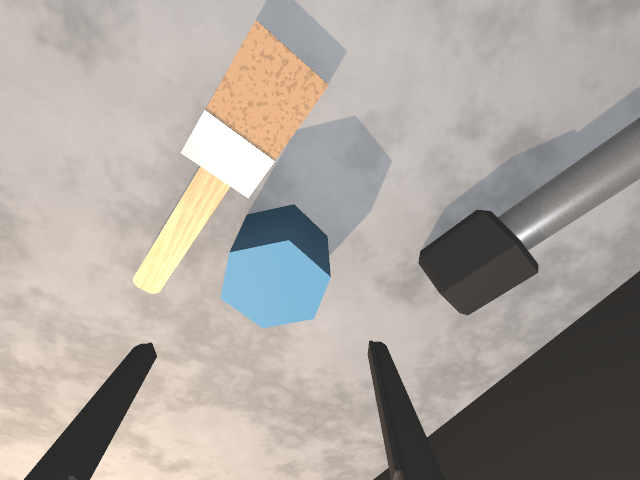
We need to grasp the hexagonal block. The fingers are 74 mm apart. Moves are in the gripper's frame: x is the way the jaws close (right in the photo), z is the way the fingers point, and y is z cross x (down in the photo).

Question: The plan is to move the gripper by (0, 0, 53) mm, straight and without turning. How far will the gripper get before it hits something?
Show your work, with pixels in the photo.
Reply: Path of the gripper's tip: (262, 348) to (277, 263)
Height above the table: 98 mm to 45 mm
Nothing is in the way.
Answer: All the way

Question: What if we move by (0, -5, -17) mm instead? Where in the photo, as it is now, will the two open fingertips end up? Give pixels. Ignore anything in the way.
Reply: (124, 383) and (378, 380)
